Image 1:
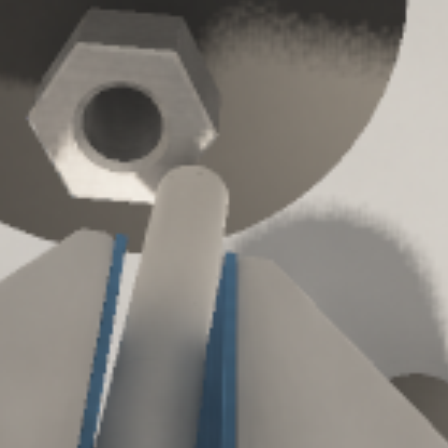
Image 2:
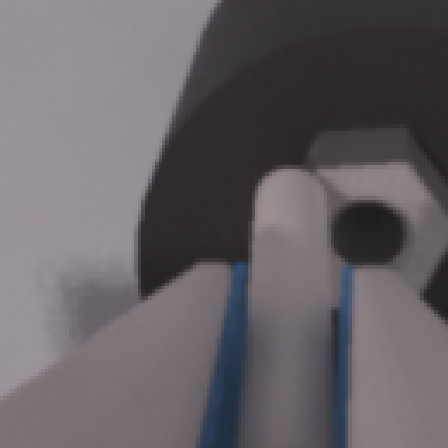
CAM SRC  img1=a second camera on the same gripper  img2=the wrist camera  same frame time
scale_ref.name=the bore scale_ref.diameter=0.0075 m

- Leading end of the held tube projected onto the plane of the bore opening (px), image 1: (193, 189)
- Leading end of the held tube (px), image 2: (291, 201)
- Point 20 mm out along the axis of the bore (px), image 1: (97, 230)
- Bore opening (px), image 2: (368, 239)
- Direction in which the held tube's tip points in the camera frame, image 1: [0.07, -0.48, 0.87]
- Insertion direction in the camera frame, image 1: [0.03, -0.47, 0.88]
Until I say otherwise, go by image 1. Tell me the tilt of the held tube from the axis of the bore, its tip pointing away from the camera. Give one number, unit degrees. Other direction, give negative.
-1
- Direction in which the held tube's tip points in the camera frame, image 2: [-0.04, -0.45, 0.89]
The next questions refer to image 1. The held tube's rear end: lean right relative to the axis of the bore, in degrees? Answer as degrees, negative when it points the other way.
-2
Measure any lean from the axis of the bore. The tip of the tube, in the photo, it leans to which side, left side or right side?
right
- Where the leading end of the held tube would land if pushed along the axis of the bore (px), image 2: (291, 193)
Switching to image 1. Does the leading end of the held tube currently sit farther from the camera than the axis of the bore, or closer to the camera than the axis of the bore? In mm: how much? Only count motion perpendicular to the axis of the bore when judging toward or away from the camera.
Farther, 4.8 mm
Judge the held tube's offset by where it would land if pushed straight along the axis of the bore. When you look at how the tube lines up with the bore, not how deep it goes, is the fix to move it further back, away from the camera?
No
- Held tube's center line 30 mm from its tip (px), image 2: (288, 365)
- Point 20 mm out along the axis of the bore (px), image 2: (371, 345)
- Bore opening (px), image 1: (121, 128)
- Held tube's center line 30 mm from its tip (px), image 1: (156, 386)
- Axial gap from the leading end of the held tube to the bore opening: 1.8 mm
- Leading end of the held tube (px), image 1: (192, 197)
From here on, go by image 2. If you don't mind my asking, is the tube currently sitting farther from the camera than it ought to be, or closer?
closer
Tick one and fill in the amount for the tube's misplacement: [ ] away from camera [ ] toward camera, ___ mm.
Toward camera, 4.7 mm
